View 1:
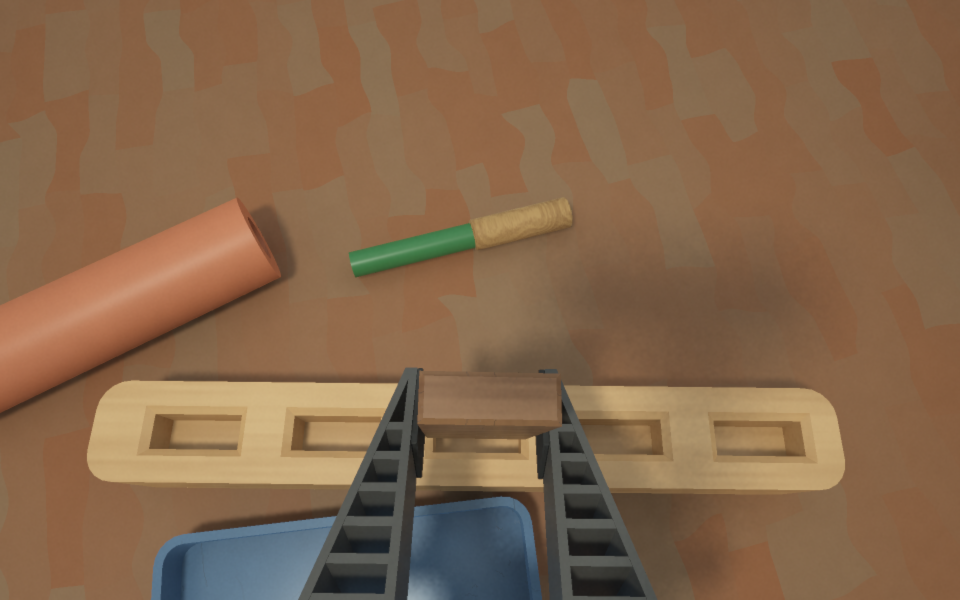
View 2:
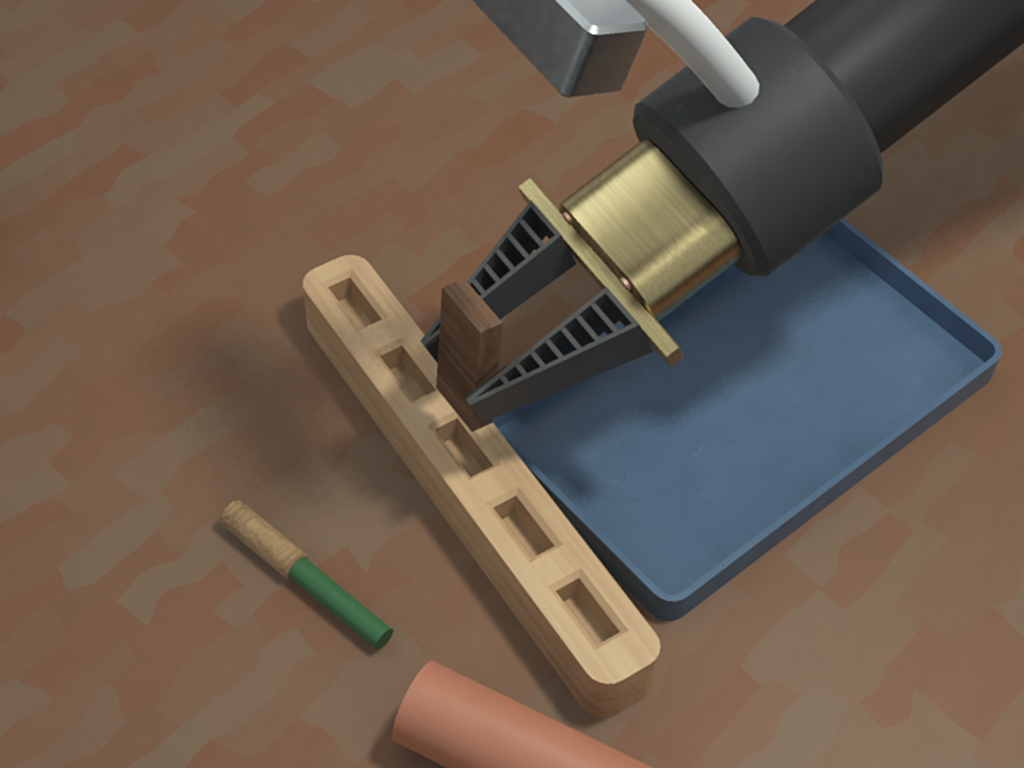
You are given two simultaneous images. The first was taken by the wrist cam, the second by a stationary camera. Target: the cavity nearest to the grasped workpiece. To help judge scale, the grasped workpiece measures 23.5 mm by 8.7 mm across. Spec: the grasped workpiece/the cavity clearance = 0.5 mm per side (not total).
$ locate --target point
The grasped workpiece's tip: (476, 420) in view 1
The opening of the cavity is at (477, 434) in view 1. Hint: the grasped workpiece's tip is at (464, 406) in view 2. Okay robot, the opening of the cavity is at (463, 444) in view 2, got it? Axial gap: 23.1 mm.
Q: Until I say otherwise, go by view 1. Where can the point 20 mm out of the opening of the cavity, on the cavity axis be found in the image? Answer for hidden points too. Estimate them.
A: (476, 422)

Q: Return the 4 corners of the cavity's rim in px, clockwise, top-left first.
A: (433, 415), (521, 416), (521, 452), (432, 451)

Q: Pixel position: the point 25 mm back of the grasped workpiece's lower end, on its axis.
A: (481, 411)

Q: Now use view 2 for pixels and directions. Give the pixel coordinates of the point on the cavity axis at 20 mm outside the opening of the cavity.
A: (464, 411)

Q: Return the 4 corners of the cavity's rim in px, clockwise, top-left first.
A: (434, 426), (457, 414), (493, 462), (470, 474)

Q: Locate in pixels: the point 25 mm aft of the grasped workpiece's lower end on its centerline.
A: (468, 358)

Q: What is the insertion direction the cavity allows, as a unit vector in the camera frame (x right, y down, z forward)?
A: [-0.03, 0.60, 0.80]

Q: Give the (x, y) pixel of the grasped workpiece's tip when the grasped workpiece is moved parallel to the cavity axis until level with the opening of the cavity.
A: (463, 444)

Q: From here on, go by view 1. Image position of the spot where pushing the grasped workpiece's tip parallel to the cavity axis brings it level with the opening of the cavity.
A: (476, 433)

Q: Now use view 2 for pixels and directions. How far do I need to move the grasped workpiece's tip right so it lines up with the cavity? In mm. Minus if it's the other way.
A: 0.0

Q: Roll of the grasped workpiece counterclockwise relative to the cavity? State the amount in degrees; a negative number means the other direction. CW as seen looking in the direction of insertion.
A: 0

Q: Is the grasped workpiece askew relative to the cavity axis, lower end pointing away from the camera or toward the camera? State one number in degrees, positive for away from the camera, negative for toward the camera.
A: -5

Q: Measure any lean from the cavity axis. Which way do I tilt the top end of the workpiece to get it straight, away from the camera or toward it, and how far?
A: Toward the camera, 5 degrees

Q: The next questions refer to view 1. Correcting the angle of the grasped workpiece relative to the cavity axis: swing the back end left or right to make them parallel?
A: left
